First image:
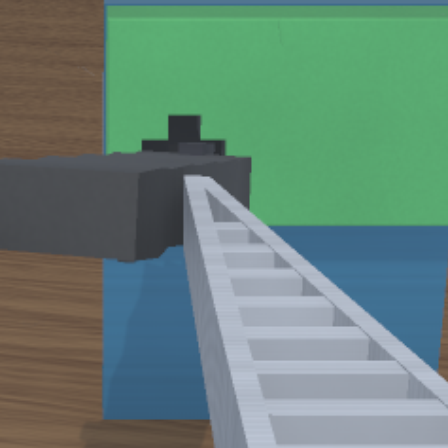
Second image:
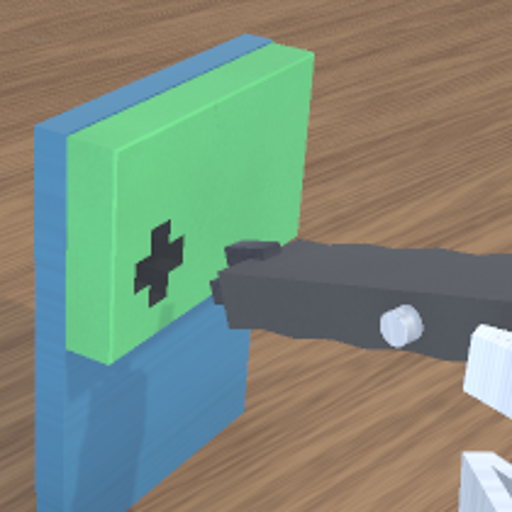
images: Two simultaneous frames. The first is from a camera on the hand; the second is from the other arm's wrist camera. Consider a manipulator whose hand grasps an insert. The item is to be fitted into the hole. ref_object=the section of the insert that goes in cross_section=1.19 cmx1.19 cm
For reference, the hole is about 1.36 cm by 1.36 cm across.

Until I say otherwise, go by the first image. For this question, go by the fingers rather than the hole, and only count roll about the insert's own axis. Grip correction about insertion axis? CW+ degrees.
-3°
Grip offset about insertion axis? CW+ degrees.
+3°
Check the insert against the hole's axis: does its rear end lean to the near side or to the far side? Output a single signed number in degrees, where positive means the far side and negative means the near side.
-23
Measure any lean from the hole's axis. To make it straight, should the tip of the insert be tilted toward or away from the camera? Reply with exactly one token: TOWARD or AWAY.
TOWARD
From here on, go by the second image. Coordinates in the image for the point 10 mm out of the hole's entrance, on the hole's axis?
(214, 282)
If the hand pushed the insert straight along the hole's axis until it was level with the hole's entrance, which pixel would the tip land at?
(165, 256)
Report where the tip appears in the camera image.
(239, 280)
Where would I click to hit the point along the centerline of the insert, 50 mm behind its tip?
(500, 307)
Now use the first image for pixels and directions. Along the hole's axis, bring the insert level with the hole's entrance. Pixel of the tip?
(193, 150)
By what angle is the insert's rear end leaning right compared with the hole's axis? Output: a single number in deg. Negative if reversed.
-12
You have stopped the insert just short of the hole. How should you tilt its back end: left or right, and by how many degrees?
Right, 12°
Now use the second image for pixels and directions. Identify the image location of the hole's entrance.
(159, 264)
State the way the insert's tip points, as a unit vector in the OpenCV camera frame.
[-0.62, -0.09, 0.78]
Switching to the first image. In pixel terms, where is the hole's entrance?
(183, 154)
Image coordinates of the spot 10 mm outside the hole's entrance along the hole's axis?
(188, 178)
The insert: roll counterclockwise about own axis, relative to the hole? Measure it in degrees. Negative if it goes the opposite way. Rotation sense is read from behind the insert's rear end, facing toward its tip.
0
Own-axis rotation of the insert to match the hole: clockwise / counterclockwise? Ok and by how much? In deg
0°
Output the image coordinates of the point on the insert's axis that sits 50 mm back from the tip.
(110, 200)
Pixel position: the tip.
(201, 182)
